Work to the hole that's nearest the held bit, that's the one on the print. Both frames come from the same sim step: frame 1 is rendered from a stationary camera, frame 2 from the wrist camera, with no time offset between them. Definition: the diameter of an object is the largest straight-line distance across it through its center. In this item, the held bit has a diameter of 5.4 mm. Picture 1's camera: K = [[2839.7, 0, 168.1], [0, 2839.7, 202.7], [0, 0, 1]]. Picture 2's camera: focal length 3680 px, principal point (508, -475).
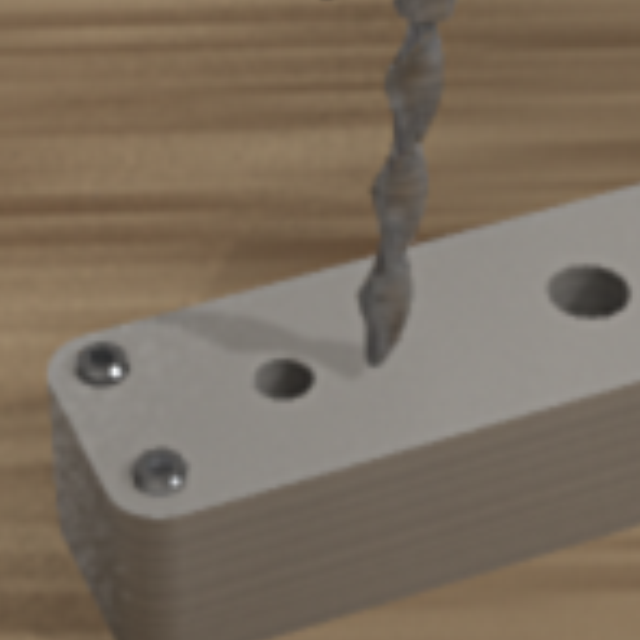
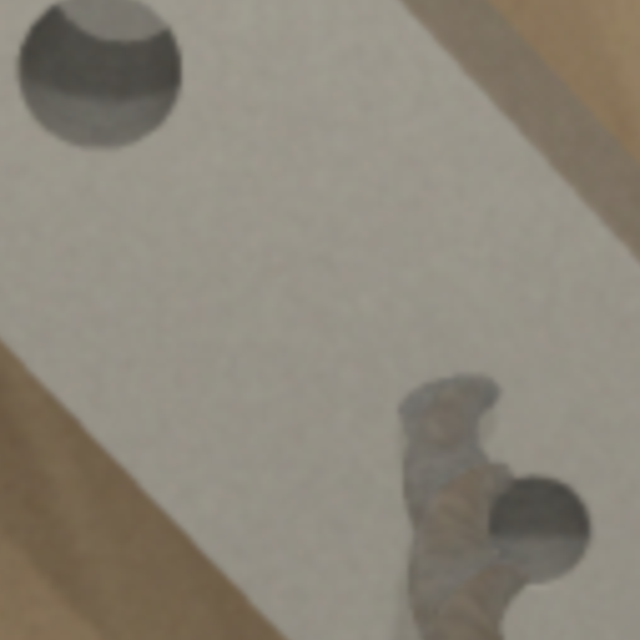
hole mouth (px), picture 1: (282, 377)
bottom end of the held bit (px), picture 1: (377, 349)
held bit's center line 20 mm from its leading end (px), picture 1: (398, 198)
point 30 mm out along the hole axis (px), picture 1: (282, 139)
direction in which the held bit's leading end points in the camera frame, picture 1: [-0.05, 0.75, 0.66]
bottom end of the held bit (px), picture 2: (449, 400)
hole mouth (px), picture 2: (533, 532)
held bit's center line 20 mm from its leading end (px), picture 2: (463, 532)
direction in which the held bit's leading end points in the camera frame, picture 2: [-0.05, -0.07, 1.00]
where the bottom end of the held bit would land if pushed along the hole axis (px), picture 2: (448, 382)
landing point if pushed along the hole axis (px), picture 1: (377, 367)

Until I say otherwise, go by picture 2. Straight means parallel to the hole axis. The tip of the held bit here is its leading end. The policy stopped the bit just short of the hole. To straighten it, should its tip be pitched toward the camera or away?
Its tip should be pitched toward the camera.

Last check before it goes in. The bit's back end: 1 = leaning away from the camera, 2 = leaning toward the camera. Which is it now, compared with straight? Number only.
2

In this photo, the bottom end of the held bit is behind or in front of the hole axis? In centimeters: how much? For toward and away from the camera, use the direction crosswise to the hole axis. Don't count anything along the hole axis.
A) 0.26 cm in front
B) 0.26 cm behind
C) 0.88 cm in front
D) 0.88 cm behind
C

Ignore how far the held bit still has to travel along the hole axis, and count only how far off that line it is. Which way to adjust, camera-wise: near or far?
Far.

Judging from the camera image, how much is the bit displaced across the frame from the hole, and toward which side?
3.7 mm toward the left

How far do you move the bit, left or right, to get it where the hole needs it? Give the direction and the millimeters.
3.7 mm right
